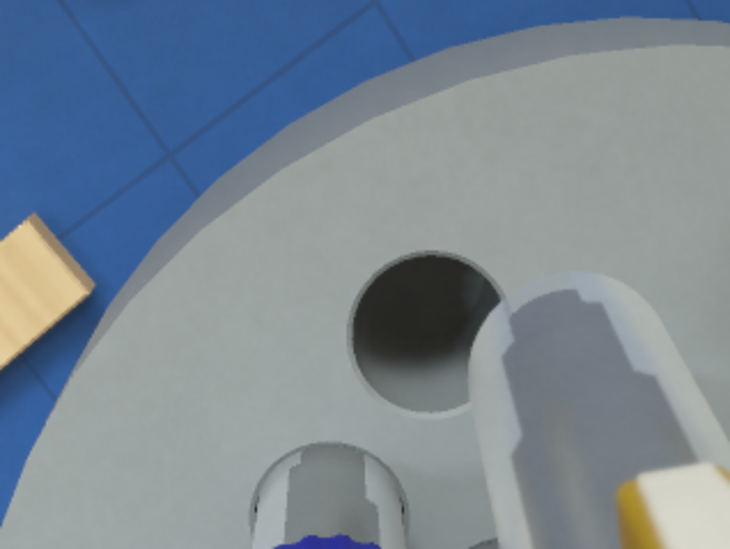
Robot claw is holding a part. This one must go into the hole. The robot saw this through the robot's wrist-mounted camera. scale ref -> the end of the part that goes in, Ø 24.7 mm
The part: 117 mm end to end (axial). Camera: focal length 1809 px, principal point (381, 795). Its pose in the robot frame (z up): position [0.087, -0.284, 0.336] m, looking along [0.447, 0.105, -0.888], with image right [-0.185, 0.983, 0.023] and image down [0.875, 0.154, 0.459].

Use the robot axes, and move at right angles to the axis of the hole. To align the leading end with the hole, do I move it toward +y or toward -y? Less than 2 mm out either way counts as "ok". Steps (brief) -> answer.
Move to the right ≈ -13.1 mm, along [-0.18, 0.98, 0.00]
Move toward the bottom of the picture ≈ 13.1 mm, along [0.98, 0.18, 0.00]
y: -13.1 × 0.98 + 13.1 × 0.18 = -10.5 mm
=> -y

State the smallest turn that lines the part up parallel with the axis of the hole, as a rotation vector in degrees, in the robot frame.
[0, -3, 0]

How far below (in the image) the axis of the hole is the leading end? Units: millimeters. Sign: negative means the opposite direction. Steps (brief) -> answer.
Leading end at (568, 372), hole at (430, 336)
Gap along the axis ≈ 74.7 mm
Pushed straight in, it lands at (514, 253)
Its miss has a component of 83.4 px toward the top of the picture
Scale that way ≈ 6.38 px/mm
Offset = 83.4 / 6.38 = 13.1 mm
=> -13.1

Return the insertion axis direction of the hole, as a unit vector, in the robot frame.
[0.00, 0.00, -1.00]

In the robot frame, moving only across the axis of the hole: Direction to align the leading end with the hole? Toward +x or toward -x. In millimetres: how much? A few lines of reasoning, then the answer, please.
Move to the right ≈ -13.1 mm, along [-0.18, 0.98, 0.00]
Move toward the bottom of the picture ≈ 13.1 mm, along [0.98, 0.18, 0.00]
x: -13.1 × -0.18 + 13.1 × 0.98 = 15.2 mm
=> 15.2 mm +x

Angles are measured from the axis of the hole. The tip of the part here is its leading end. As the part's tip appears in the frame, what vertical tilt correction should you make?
Tip tilted down

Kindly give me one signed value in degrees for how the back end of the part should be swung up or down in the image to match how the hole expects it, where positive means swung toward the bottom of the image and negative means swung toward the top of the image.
-3°

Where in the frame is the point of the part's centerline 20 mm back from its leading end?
(588, 425)

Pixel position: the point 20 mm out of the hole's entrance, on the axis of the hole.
(436, 367)

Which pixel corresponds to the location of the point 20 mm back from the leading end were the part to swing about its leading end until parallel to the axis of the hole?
(589, 417)
